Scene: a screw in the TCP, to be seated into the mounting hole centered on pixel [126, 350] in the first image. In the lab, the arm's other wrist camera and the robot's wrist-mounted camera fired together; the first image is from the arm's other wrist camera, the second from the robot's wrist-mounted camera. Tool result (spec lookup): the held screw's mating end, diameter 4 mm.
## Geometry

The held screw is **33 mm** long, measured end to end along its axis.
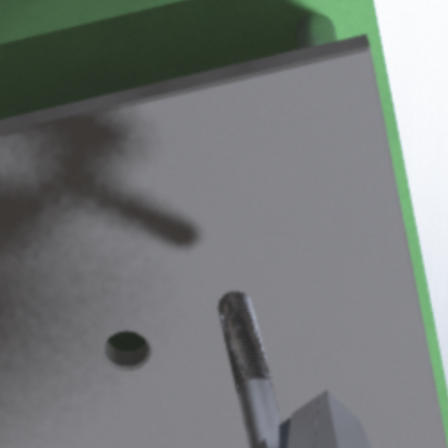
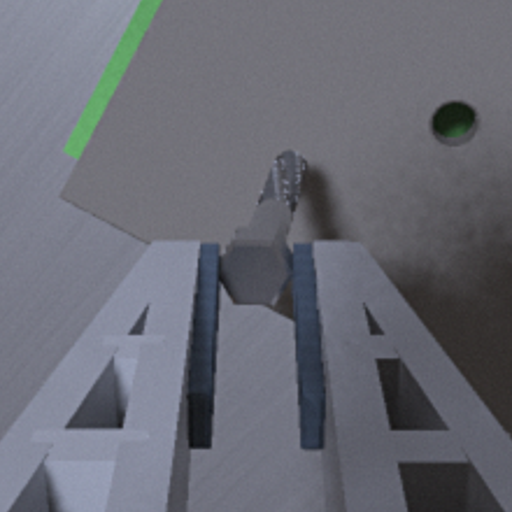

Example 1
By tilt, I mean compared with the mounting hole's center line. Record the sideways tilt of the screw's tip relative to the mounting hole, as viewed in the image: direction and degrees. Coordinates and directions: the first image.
Left, 5.0°
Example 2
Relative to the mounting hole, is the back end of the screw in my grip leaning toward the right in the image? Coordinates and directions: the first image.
Yes
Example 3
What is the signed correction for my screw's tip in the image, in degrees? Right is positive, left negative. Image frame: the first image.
5.0°
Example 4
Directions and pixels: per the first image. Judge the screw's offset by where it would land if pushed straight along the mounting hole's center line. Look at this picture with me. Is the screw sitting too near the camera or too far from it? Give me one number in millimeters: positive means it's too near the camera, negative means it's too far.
+14.1 mm
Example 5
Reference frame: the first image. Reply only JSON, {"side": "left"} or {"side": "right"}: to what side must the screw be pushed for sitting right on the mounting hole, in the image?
{"side": "left"}
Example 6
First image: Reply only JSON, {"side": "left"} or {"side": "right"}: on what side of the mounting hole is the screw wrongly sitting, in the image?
{"side": "right"}
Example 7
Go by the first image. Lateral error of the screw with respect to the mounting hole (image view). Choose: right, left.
Right
